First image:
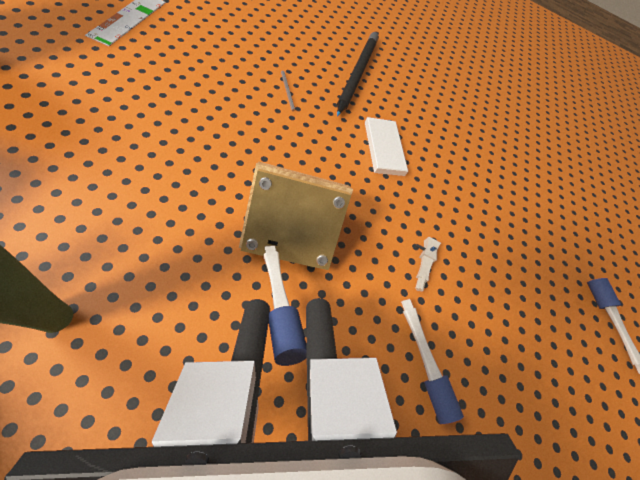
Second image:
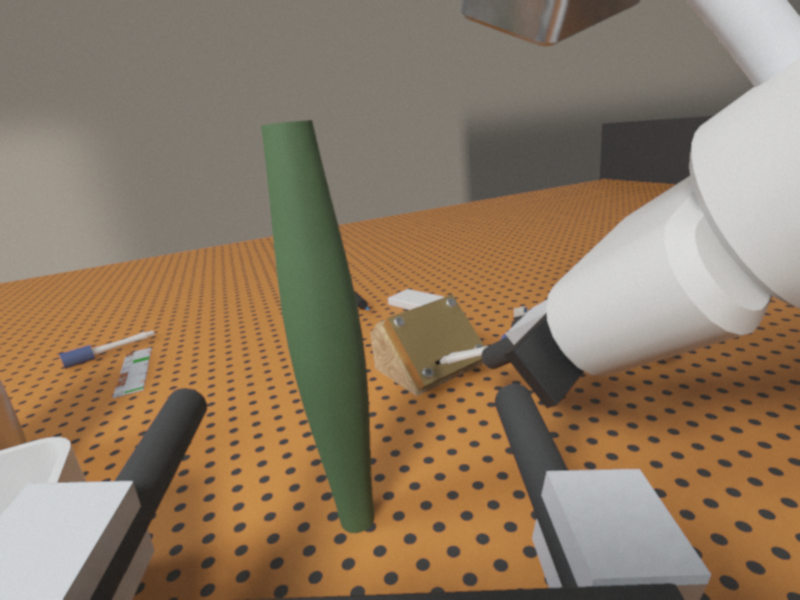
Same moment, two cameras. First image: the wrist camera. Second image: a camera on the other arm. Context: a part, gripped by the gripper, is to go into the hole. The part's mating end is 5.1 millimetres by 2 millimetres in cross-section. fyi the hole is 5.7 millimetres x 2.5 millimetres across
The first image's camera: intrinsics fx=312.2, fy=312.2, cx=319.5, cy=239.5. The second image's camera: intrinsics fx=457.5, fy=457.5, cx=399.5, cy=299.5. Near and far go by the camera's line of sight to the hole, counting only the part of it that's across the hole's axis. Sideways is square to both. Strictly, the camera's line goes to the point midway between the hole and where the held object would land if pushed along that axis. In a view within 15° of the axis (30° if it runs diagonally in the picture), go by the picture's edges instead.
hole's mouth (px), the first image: (272, 242)
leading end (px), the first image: (269, 247)
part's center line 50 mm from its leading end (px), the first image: (285, 324)
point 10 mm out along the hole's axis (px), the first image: (271, 248)
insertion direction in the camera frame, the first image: [-0.08, -0.31, 0.95]
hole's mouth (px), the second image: (439, 361)
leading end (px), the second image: (442, 360)
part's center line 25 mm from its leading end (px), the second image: (477, 352)
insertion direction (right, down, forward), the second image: [-0.33, 0.49, 0.81]
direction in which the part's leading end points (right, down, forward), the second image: [-0.67, 0.26, 0.69]
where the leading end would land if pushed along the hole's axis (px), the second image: (438, 364)
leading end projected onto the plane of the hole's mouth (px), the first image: (270, 244)

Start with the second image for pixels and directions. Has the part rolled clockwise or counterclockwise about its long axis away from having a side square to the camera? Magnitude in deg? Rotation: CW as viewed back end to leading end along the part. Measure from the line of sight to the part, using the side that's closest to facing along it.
Unclear from this view: probably between 13° counterclockwise and 45° counterclockwise. I'd look again from closer, or from another side.

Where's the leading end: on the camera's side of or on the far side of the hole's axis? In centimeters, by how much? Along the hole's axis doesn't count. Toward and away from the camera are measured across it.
camera's side, 0.1 cm

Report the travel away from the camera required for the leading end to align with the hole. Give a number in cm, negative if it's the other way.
0.1

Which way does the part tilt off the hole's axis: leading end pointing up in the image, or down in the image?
up

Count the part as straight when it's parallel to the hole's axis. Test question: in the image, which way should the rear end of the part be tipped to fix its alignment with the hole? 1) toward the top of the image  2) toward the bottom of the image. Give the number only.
1

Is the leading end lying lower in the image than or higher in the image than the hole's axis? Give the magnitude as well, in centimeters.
lower, 0.1 cm

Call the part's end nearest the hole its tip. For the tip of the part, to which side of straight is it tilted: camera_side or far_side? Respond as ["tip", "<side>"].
["tip", "camera_side"]

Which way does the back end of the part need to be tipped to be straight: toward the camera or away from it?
The back end needs to be tipped toward the camera.

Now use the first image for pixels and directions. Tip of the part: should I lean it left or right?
Right.
